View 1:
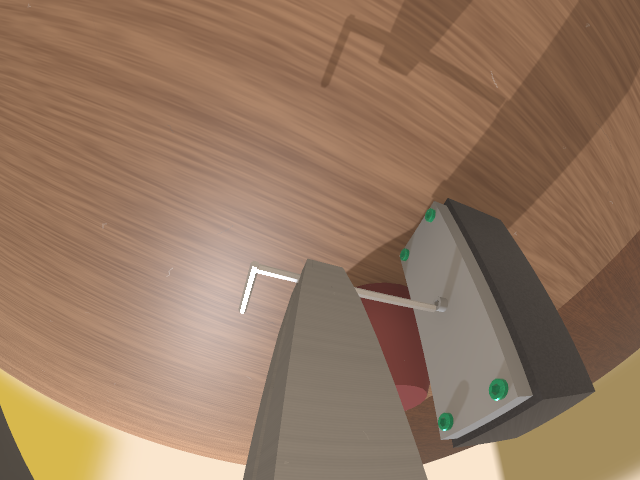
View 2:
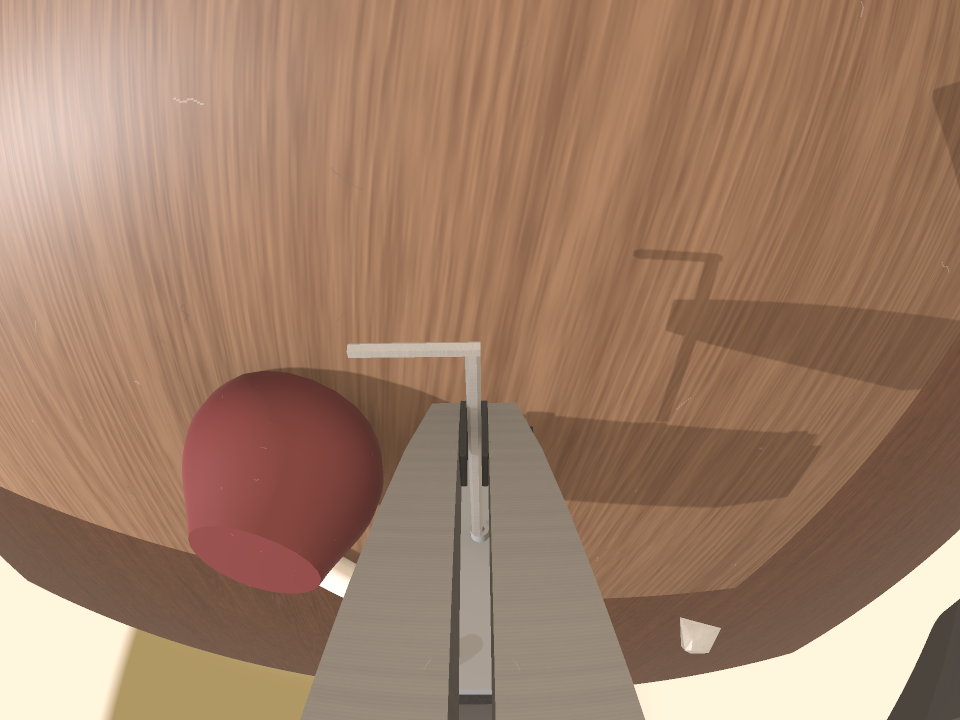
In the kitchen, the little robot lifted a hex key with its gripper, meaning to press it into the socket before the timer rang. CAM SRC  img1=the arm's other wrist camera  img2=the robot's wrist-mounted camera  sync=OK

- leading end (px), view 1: [434, 308]
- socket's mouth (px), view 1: [436, 303]
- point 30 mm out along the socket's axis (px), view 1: [370, 289]
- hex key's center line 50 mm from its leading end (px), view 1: [314, 282]
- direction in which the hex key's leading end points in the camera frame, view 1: [0.94, 0.26, 0.22]
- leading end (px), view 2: [477, 532]
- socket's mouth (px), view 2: [479, 528]
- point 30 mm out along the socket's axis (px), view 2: [477, 470]
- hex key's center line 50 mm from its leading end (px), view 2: [474, 422]
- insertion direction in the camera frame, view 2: [0.02, 0.78, 0.63]
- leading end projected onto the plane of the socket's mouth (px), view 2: [477, 534]
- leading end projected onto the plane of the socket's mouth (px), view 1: [436, 309]
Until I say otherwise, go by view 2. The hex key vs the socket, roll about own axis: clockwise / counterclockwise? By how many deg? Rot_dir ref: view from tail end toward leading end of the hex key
Unclear from this view: probably between 5° clockwise and 22° counterclockwise. I'd look again from closer, or from another side.
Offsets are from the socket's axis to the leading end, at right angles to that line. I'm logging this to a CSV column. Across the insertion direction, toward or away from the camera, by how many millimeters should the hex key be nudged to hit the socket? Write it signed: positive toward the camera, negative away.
-2.3
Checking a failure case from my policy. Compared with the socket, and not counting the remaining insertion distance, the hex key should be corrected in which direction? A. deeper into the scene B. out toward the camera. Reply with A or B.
A
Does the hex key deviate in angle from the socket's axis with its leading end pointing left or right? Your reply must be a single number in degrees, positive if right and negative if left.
-1
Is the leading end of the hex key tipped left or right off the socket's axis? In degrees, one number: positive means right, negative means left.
-1
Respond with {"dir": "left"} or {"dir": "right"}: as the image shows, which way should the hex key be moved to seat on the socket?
{"dir": "right"}
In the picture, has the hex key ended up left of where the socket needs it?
Yes
